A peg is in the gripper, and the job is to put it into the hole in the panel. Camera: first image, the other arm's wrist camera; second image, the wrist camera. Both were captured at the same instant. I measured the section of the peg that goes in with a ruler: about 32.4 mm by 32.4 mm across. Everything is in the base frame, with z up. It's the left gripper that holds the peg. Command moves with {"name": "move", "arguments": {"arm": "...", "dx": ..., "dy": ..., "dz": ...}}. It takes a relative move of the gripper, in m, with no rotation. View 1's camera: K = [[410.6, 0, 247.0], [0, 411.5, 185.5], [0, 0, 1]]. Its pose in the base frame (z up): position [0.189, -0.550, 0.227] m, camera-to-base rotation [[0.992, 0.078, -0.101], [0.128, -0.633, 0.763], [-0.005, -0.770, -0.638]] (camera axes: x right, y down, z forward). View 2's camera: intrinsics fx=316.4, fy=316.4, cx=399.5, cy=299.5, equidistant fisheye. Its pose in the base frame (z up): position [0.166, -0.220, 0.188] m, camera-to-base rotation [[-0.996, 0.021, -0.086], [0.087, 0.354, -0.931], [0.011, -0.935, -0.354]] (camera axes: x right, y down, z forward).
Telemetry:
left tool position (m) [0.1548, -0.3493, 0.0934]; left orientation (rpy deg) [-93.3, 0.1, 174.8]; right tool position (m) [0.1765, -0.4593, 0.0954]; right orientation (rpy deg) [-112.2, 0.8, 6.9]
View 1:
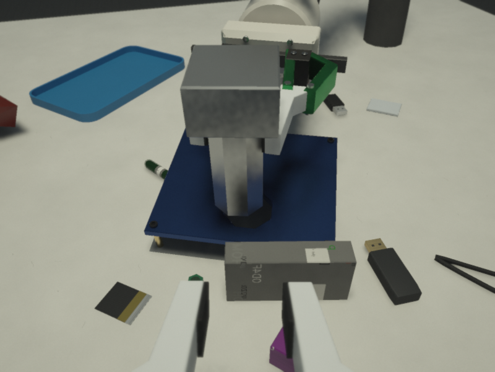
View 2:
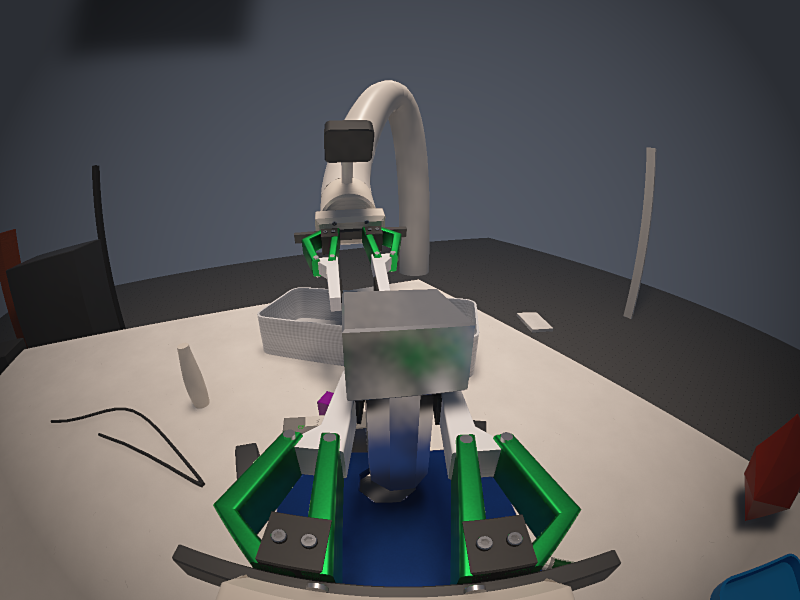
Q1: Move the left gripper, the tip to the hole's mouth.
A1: {"name": "move", "arguments": {"arm": "left", "dx": 0.0063, "dy": 0.0018, "dz": -0.0101}}

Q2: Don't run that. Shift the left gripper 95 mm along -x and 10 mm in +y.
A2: {"name": "move", "arguments": {"arm": "left", "dx": -0.0950, "dy": 0.0100, "dz": 0.0000}}
